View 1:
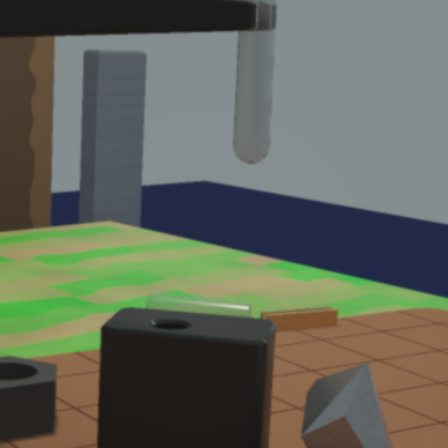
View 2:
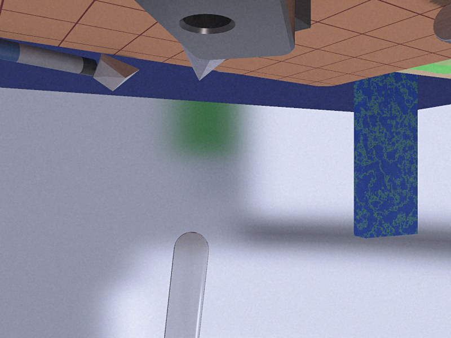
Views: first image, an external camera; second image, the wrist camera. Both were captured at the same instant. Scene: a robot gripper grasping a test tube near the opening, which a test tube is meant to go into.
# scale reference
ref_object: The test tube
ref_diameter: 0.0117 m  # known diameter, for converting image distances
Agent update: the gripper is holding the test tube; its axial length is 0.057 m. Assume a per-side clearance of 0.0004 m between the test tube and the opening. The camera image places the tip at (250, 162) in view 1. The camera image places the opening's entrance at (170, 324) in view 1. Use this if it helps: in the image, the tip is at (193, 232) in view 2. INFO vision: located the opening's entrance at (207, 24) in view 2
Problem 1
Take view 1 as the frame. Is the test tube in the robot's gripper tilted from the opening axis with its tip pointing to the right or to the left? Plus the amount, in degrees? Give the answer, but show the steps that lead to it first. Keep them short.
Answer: Tip at (250, 162)
30 mm back along its center line: (255, 69)
If it were straight, that would be at (255, 68)
The difference has a component of 0.7 px to the left
At about 3.17 px/mm, that's 0.7 / 3.17 = 0.2 mm
Its tail end leans asin(0.2 / 30) = 0° that way
Answer: 0 deg

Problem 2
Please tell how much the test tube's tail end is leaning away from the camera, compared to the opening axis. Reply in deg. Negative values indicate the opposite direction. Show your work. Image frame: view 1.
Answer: If it were straight, the test tube would be seen about 84° from end-on
It's seen about 77° from end-on
Its tail end leans 84 - 77 = 7° nearer to the camera, so its tip points further from the camera
Answer: -7

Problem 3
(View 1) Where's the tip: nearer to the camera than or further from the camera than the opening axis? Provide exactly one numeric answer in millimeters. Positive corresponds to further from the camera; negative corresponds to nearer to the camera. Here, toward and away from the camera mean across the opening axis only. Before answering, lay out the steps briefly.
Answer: View 1: tip at (250, 162), opening at (170, 324)
View 2: tip at (193, 232), opening at (207, 24)
Let g be the gap along the axis, d the offset away from view 1's camera, and s the offset to the right in view 1
s ≈ 24.0 mm
In view 1 it looks 53.0 mm out along the axis: 0.97 g + 0.24 d - 0.01 s = 53.0
In view 2 it looks -4.5 mm across the axis (right is positive): 0.91 d + 0.41 s = -4.5
Solving: g = 58.8 mm, d = -15.8 mm
Answer: -15.8

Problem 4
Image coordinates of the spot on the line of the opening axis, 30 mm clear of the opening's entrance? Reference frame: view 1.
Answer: (174, 238)

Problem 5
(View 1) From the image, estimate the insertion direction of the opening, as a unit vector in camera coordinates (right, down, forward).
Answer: [-0.05, 0.98, 0.20]

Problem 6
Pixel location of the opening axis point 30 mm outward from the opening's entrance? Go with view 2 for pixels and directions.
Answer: (207, 138)

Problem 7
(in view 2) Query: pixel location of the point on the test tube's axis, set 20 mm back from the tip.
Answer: (186, 291)

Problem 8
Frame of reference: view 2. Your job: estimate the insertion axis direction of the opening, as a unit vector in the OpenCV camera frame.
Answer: [0.00, -1.00, 0.00]

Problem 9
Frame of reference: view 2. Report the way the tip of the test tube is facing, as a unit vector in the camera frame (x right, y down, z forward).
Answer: [0.11, -0.99, -0.04]

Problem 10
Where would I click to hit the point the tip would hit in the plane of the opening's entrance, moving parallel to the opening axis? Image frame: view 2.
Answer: (193, 54)

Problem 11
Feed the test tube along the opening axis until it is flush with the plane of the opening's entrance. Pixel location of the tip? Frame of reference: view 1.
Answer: (240, 339)

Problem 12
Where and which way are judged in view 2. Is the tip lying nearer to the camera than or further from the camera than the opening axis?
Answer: Further

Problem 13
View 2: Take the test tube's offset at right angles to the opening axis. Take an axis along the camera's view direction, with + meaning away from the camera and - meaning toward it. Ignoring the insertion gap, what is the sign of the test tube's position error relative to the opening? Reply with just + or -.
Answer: +
